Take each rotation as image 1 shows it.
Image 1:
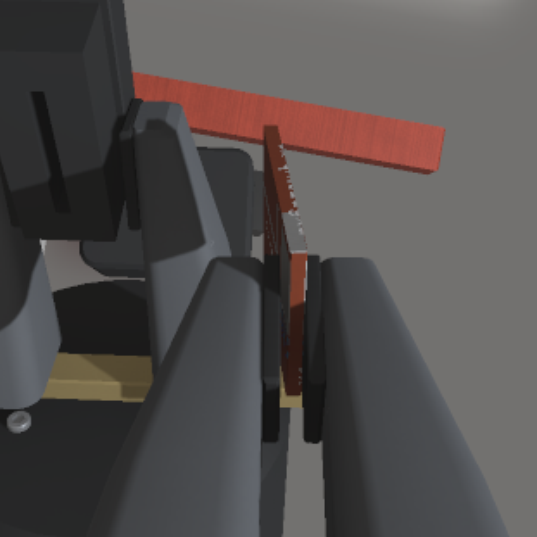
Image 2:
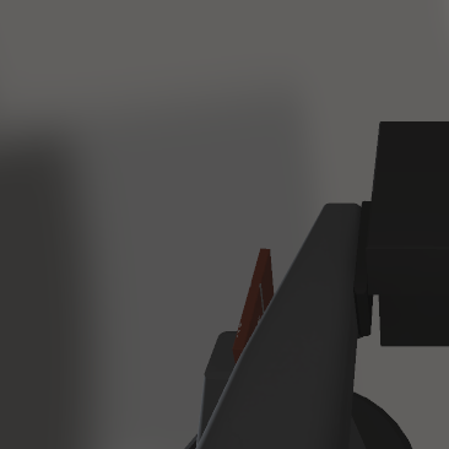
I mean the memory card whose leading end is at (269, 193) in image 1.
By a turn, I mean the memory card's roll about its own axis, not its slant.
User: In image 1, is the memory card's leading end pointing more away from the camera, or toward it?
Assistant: away
